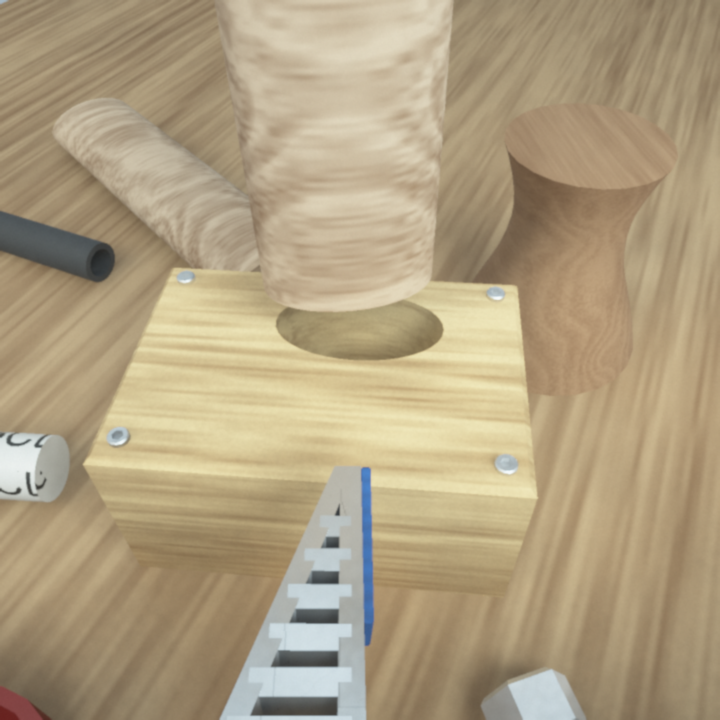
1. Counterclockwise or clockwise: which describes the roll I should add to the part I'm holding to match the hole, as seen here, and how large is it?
Clockwise, 12°.
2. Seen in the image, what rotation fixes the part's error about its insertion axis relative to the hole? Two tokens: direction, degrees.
clockwise 12
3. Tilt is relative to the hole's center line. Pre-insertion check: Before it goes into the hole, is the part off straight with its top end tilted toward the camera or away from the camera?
Its top end is tilted 2° toward the camera.
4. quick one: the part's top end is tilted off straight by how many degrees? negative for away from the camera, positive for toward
+2°
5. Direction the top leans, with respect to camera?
Toward the camera.
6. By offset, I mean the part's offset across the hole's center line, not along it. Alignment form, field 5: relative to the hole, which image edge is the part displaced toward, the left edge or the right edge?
Left edge
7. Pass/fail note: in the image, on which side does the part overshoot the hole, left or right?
Left
